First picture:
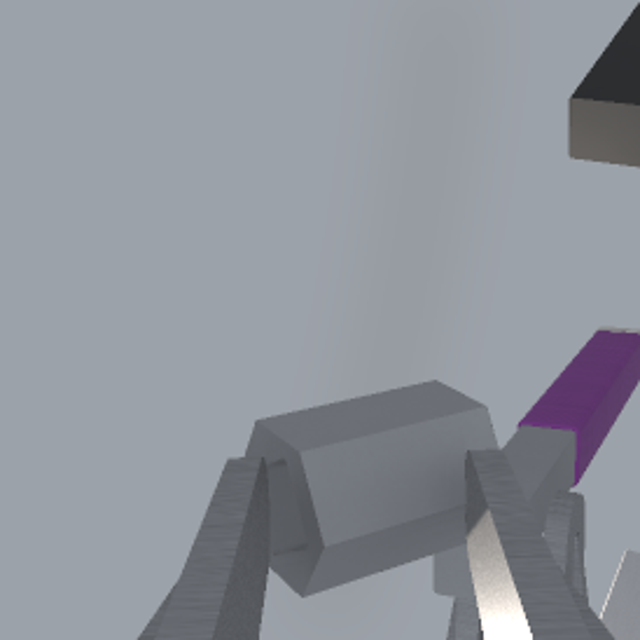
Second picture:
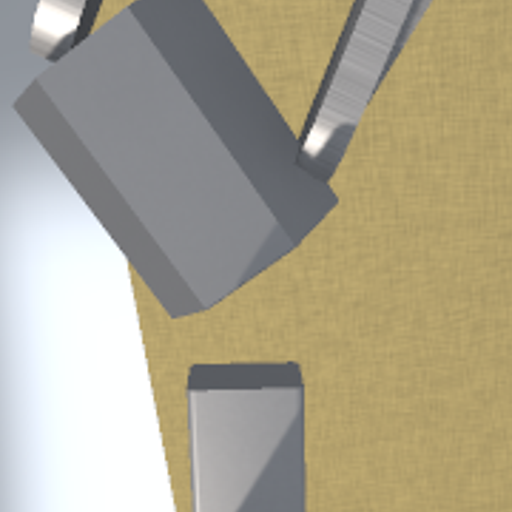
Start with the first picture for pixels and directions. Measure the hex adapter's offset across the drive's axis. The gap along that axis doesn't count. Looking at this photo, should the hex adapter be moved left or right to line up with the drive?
It should be moved left.
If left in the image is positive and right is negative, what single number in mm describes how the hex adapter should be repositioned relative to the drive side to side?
+1 mm
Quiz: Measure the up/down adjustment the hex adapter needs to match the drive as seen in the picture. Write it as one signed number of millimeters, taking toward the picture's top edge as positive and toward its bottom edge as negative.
-24 mm
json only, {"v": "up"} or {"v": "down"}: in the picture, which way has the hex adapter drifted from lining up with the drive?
{"v": "up"}
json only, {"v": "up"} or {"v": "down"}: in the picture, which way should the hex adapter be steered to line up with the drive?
{"v": "down"}
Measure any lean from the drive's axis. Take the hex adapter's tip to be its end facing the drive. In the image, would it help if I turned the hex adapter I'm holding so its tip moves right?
No
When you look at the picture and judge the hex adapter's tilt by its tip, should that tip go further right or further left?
The tip should go further left.
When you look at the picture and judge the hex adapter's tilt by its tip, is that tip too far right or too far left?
The tip is too far right.
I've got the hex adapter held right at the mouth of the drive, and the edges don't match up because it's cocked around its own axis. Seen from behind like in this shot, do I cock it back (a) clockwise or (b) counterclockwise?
a
